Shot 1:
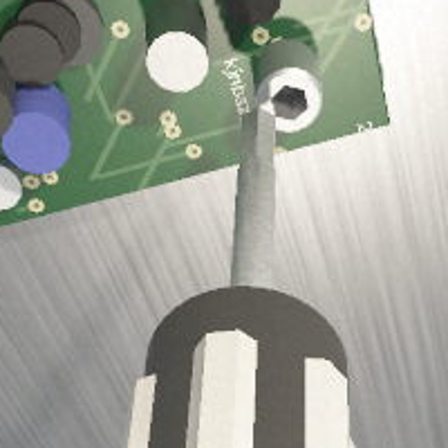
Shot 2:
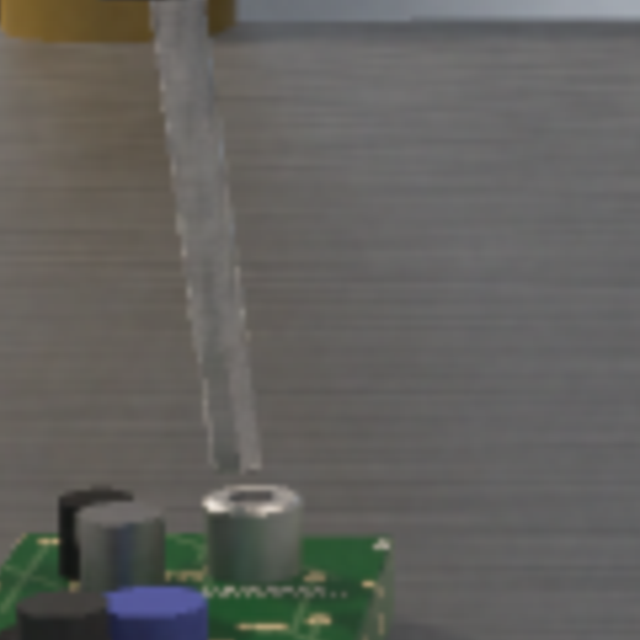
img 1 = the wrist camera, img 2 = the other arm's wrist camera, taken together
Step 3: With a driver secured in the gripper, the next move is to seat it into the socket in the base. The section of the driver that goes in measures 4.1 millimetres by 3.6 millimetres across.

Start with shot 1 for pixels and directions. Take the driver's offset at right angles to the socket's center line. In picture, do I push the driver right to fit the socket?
Yes

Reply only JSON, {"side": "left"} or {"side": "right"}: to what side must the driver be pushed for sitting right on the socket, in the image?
{"side": "right"}

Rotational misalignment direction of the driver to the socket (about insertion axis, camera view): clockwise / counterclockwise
clockwise

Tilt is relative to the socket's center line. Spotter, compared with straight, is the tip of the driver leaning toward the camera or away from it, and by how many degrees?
Away from the camera, 5°

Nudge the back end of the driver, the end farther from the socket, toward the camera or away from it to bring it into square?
Away from it

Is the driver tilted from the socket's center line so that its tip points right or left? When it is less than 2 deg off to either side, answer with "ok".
Right

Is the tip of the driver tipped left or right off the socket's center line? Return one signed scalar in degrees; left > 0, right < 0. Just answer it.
-4

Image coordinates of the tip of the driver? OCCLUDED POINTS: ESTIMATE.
(259, 123)

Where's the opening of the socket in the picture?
(289, 103)

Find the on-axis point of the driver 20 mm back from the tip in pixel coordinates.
(253, 231)

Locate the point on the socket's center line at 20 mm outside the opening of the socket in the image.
(303, 220)

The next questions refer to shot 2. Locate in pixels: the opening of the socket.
(252, 496)

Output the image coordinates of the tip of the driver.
(237, 468)

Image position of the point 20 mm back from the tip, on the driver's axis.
(205, 217)

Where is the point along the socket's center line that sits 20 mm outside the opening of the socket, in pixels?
(246, 245)

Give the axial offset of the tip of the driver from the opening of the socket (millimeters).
3.2

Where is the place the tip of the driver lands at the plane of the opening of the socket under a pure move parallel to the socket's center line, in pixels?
(238, 508)

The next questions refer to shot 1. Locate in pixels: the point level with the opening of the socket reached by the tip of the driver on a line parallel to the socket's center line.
(257, 106)

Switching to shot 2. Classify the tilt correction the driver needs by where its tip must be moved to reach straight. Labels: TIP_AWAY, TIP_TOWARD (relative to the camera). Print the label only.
TIP_TOWARD
